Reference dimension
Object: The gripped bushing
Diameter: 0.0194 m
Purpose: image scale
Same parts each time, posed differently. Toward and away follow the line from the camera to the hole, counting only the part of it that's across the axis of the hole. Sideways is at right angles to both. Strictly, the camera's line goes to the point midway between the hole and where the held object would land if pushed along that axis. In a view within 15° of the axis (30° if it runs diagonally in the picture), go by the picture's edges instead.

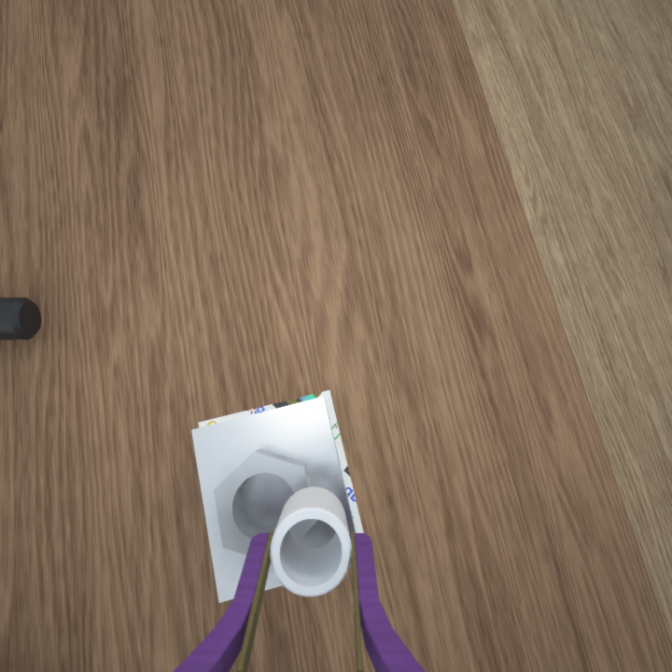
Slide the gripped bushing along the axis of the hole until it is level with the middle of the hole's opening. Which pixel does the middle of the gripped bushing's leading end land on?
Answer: (315, 510)

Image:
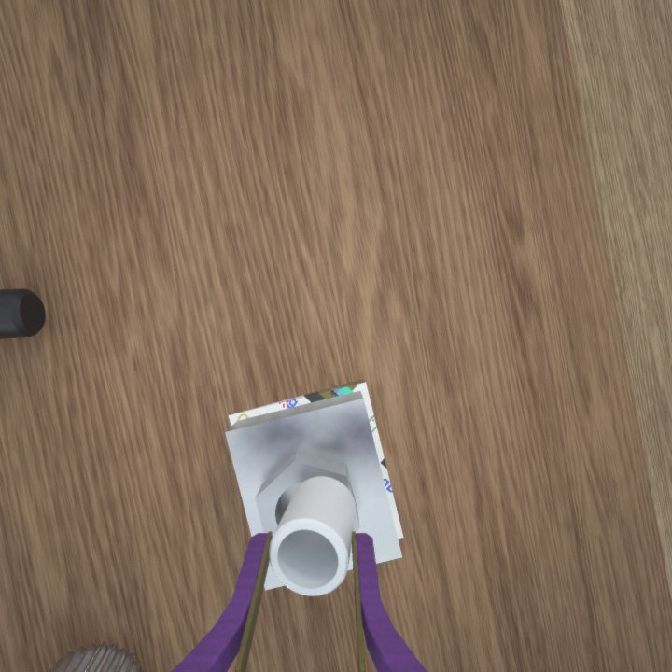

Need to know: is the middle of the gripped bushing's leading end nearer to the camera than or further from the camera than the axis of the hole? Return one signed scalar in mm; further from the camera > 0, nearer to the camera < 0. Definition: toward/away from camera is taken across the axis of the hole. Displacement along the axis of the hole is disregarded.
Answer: -8

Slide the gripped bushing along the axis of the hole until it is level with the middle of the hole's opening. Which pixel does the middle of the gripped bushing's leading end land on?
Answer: (324, 491)

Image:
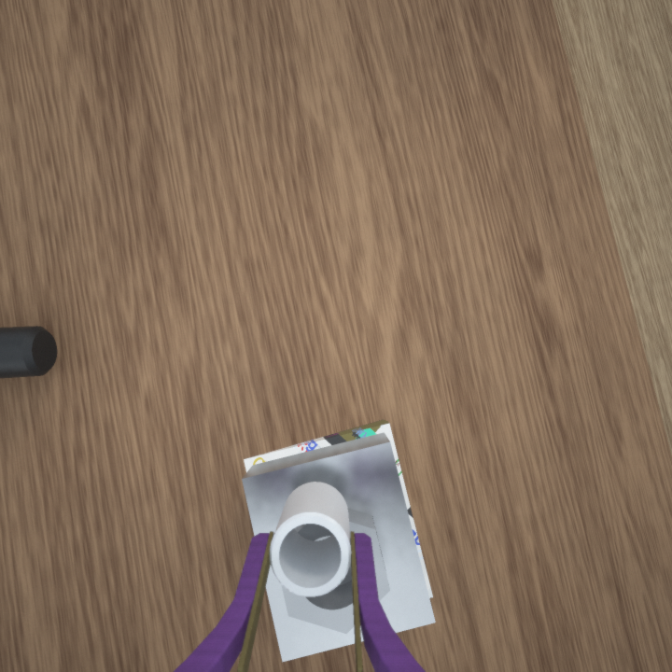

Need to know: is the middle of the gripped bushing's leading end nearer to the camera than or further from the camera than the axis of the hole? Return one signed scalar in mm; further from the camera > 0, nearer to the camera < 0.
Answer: -16

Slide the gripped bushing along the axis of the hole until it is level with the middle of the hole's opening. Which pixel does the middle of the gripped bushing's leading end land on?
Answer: (315, 514)

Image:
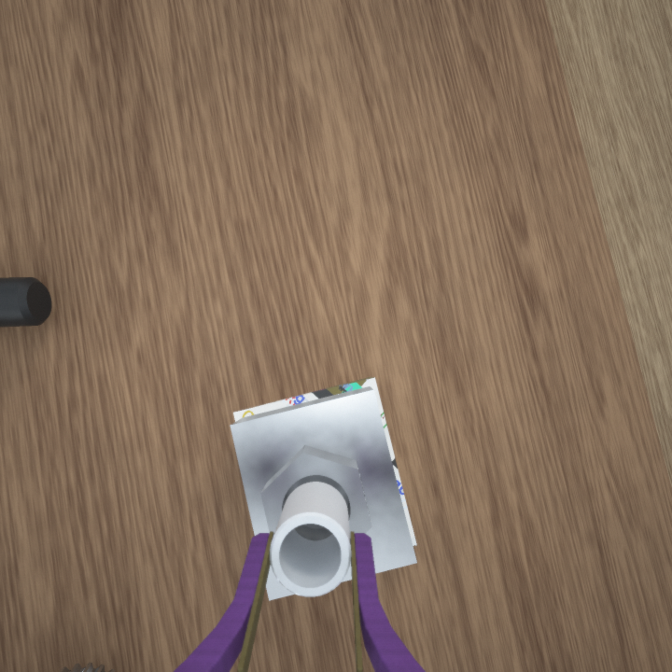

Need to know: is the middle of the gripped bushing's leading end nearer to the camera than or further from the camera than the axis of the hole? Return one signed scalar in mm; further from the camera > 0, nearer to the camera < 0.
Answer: 0

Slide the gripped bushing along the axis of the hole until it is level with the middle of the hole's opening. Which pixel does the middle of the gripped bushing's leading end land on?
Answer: (316, 510)

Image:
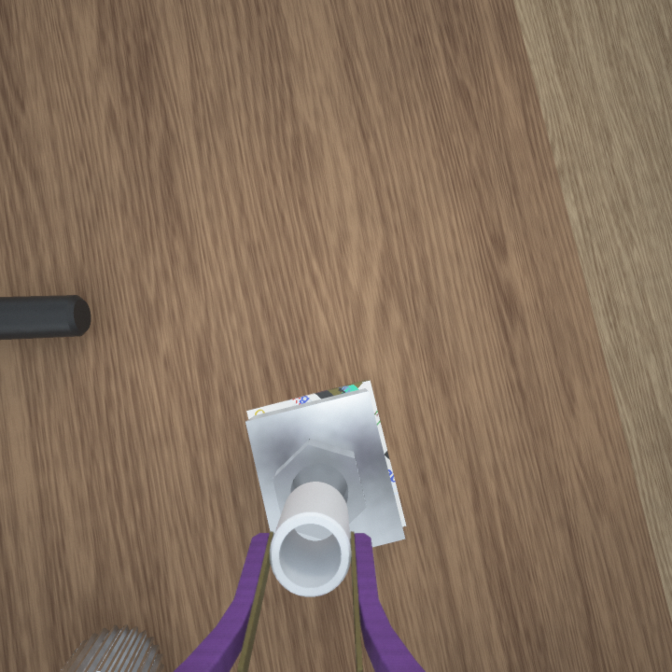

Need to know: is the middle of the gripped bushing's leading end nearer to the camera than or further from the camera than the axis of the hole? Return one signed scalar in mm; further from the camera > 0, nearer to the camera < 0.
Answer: -2

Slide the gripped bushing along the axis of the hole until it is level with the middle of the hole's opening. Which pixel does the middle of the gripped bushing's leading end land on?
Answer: (319, 486)

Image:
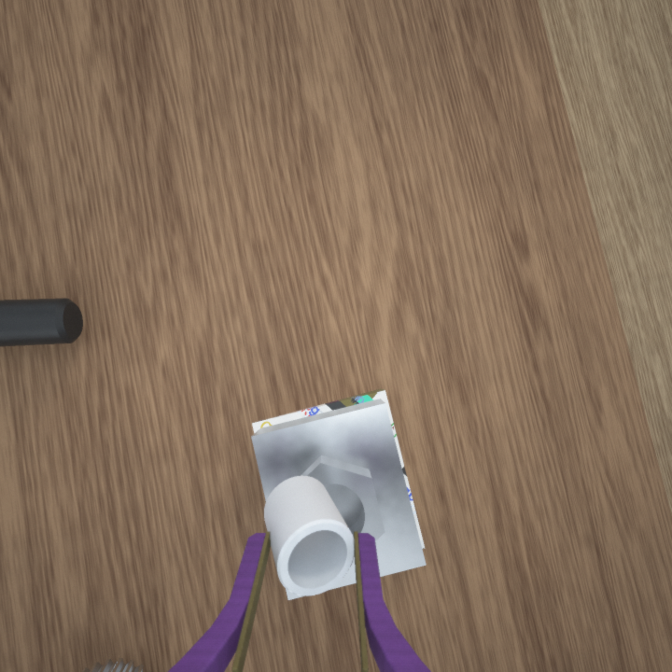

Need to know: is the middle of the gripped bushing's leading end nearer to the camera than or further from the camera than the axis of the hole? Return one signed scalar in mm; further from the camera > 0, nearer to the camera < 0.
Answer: -7

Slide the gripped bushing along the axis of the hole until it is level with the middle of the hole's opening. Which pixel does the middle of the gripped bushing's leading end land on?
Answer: (301, 490)

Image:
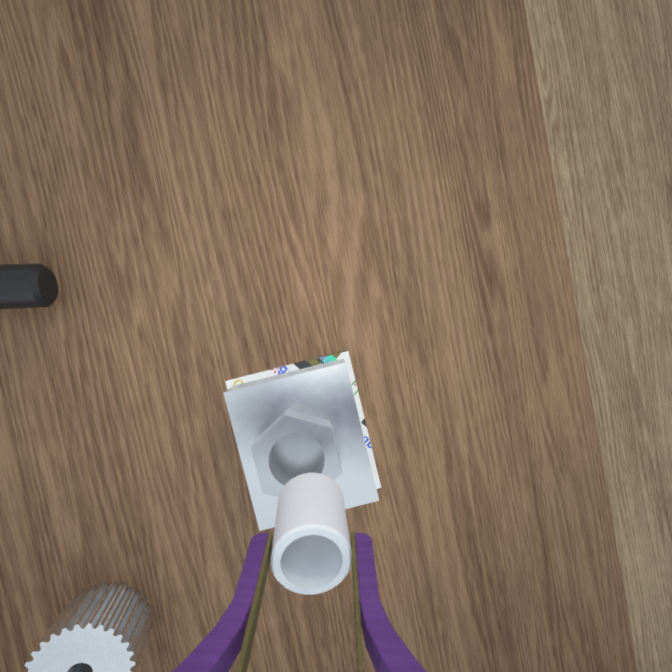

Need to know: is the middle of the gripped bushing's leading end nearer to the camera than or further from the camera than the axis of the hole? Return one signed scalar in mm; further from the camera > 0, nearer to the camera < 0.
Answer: 0

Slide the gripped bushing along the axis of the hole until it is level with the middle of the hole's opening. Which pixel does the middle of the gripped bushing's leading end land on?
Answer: (313, 463)

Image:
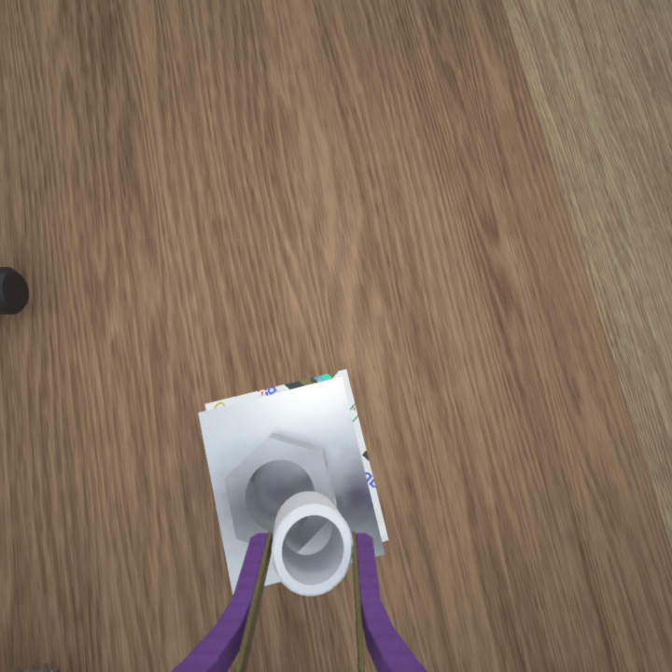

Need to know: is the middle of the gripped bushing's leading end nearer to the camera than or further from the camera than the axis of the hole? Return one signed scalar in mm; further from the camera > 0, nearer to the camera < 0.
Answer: 5

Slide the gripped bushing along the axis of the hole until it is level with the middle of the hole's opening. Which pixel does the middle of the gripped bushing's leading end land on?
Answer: (308, 524)
